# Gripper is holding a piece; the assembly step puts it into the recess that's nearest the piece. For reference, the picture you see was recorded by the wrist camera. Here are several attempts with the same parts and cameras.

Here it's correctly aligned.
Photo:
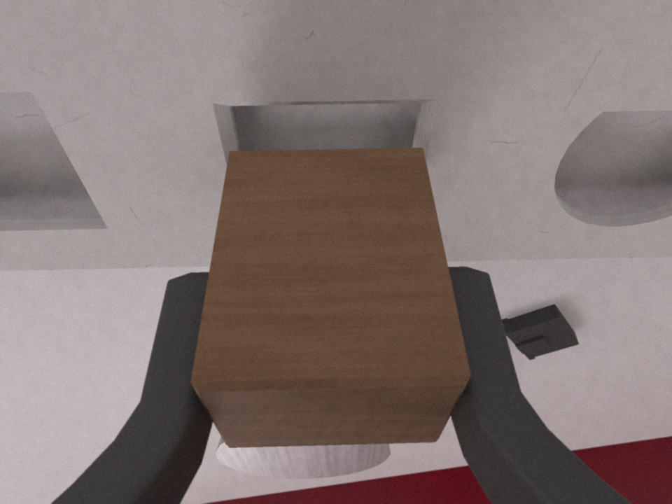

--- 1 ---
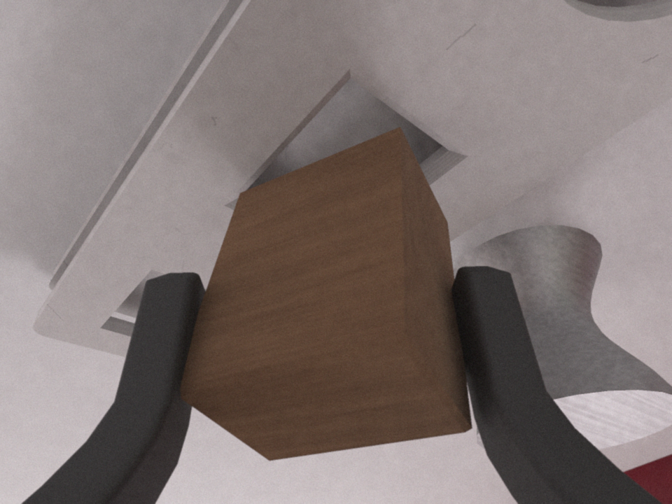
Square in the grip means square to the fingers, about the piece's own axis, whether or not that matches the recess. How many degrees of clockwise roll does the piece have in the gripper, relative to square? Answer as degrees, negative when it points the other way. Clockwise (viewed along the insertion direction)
-28
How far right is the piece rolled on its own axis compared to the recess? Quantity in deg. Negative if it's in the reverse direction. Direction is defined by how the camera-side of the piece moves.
+22
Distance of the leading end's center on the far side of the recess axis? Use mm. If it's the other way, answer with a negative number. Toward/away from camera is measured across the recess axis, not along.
+0.6
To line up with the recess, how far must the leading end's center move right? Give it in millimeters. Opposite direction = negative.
-0.3

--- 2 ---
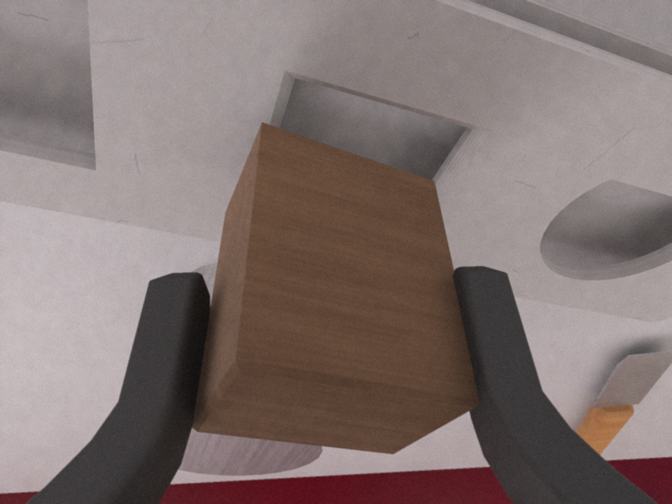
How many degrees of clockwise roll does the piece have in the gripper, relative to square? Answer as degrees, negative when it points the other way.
+25
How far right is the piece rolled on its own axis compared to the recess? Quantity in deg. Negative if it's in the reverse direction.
+6
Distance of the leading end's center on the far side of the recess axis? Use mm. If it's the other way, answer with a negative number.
+0.3
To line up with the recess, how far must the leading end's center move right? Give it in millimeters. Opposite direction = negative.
+6.7

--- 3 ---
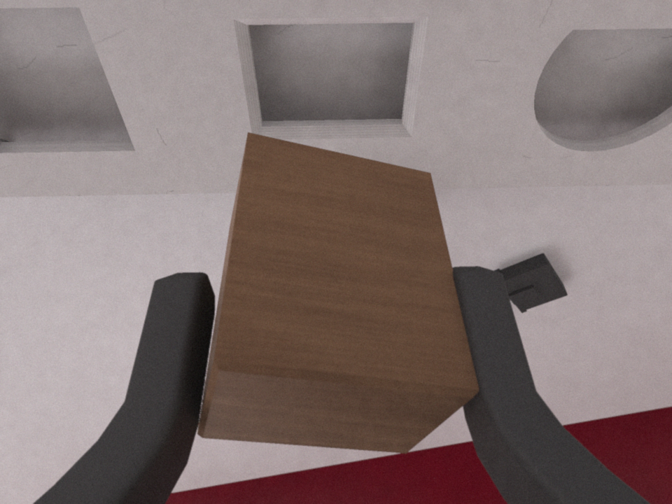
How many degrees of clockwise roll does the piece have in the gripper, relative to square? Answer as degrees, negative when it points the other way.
+17
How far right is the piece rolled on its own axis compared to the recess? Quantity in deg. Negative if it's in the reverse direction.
+17
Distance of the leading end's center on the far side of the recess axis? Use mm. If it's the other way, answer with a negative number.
+3.8
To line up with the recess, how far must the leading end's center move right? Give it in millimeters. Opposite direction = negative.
+1.8

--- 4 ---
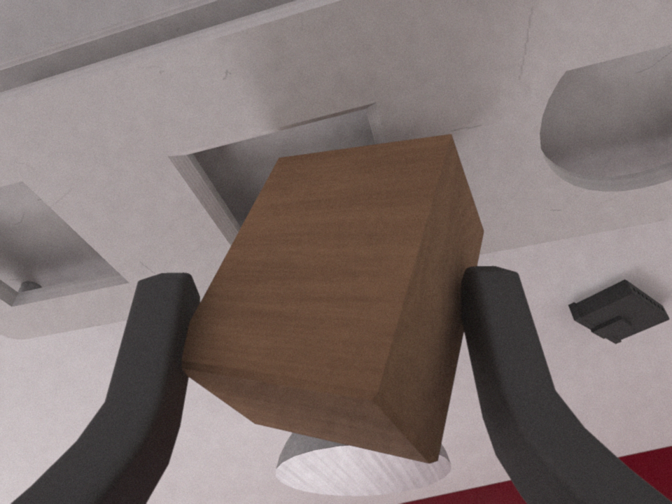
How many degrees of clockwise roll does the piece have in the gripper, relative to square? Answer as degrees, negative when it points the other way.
-26
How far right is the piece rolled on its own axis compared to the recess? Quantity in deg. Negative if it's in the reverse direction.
-9
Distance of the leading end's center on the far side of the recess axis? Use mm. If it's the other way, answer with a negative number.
-4.1
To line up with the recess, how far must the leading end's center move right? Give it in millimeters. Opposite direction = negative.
-14.8

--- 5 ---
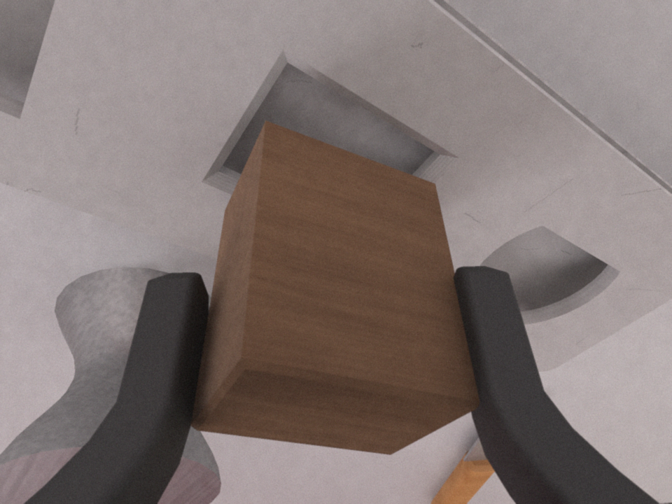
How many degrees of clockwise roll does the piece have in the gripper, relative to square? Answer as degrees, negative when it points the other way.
+26
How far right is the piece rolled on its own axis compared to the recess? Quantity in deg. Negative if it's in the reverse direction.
-9
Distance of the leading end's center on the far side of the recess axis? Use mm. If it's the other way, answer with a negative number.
+2.2
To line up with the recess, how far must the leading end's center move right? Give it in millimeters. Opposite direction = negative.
+1.5

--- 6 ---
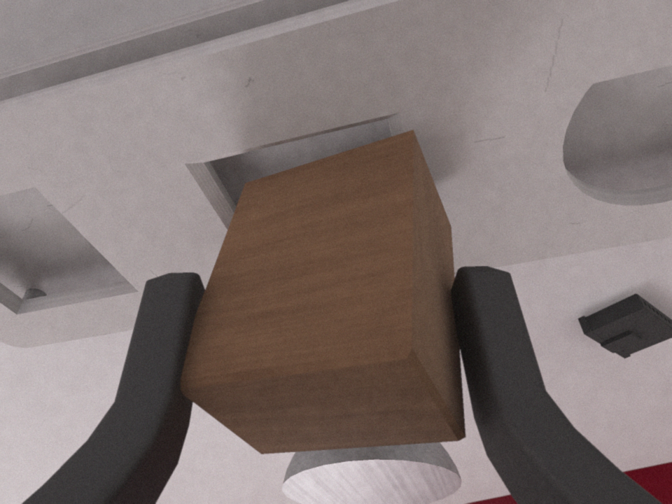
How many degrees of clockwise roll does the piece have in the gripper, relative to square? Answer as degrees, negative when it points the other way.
-25
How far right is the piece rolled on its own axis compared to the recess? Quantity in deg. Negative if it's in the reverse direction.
-10
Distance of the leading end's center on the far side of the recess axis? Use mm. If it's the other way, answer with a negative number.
-1.4
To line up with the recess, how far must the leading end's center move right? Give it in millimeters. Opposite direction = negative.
-6.4

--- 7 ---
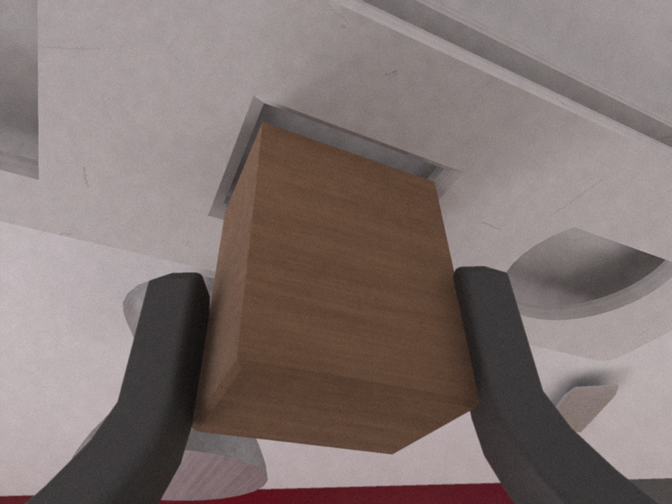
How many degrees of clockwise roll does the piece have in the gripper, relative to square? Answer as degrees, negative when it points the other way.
+25
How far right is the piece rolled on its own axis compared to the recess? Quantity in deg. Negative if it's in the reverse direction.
0
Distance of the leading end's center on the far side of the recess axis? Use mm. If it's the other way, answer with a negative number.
-0.3
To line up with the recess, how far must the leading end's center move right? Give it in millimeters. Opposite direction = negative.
+0.6
